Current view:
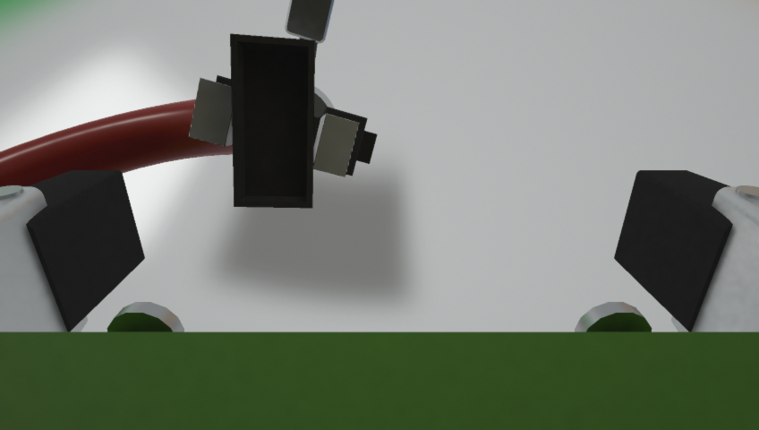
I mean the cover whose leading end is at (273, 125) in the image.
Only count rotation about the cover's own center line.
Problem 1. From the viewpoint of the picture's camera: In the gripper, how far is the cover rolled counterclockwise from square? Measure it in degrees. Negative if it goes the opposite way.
12.7
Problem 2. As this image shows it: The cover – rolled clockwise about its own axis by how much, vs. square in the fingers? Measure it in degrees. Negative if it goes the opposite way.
-12.7
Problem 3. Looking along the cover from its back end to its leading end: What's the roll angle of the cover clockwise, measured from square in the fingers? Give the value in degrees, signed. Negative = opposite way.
12.7
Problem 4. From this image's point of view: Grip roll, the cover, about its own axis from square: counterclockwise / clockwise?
Counterclockwise
